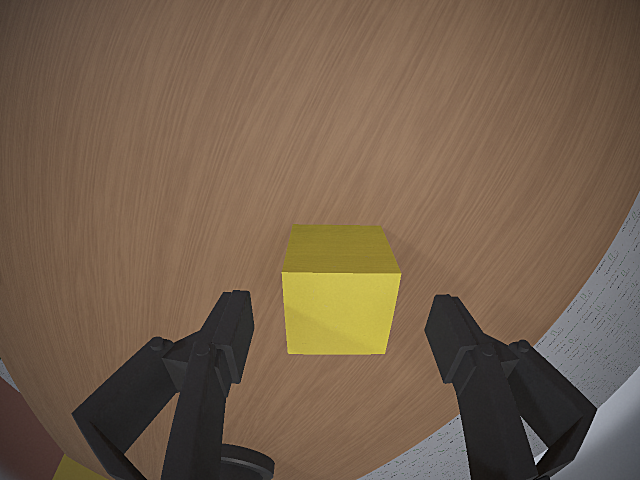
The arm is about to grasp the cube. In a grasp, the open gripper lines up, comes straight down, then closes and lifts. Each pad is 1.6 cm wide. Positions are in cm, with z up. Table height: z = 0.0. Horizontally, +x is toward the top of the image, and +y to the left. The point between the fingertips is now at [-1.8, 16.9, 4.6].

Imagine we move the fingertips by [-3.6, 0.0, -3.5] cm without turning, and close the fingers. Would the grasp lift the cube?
No.

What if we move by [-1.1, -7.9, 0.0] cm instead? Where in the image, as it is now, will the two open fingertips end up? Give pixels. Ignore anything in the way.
[447, 328] and [558, 316]

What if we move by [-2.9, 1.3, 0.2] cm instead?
[232, 360] and [386, 365]
